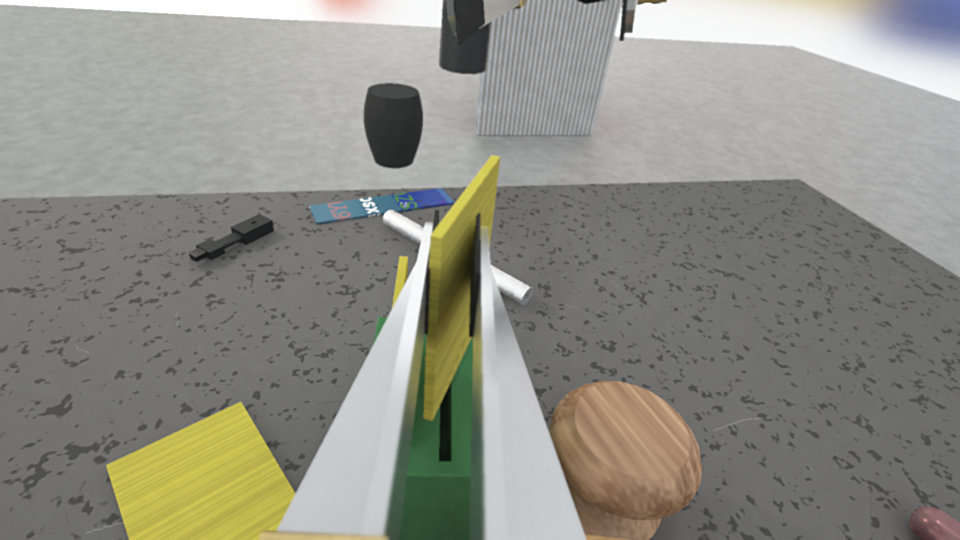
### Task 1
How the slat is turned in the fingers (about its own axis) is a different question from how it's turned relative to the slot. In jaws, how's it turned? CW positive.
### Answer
+17°
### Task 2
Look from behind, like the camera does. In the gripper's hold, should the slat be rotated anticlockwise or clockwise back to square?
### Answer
It should be rotated anticlockwise by 17 degrees.
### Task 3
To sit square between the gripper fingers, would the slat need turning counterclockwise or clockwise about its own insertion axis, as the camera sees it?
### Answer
Counterclockwise
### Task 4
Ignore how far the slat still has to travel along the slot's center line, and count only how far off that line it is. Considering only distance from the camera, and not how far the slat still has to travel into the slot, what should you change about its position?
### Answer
Move it closer to the camera
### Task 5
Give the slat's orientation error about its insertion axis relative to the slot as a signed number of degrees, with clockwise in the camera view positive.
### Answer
20°
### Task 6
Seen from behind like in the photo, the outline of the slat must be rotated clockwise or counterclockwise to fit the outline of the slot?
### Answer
counterclockwise
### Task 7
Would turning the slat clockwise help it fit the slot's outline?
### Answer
No.
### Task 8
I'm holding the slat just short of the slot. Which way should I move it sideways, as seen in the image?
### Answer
Left.
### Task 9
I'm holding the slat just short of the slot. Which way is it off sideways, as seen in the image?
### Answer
Right.
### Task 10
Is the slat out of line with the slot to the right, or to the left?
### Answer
right
